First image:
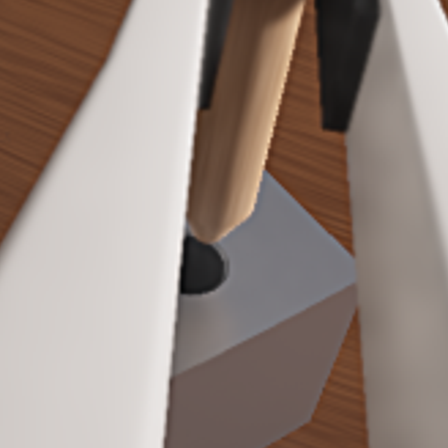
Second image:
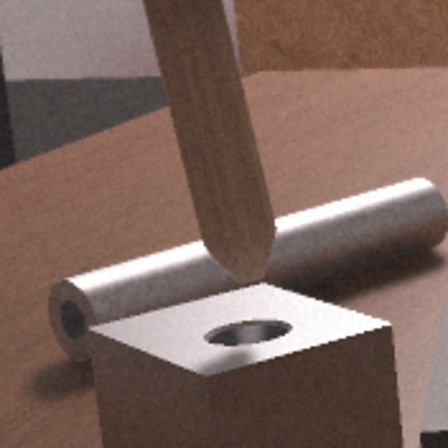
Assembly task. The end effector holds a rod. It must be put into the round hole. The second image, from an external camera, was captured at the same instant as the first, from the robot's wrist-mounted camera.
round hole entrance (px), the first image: [185, 261]
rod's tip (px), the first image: [206, 234]
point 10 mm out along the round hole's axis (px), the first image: [197, 212]
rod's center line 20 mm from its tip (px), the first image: [234, 112]
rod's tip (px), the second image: [250, 279]
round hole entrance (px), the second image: [248, 332]
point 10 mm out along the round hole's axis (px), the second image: [240, 261]
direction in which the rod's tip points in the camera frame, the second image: [0.19, 0.96, 0.21]
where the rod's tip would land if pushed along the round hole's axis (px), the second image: [256, 328]
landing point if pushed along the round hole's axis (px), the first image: [198, 267]
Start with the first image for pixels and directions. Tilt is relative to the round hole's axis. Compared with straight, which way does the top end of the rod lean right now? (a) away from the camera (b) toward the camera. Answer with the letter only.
a
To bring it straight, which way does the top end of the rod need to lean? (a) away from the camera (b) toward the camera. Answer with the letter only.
b
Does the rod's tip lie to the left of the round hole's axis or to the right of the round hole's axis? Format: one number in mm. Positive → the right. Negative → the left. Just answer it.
+1.9
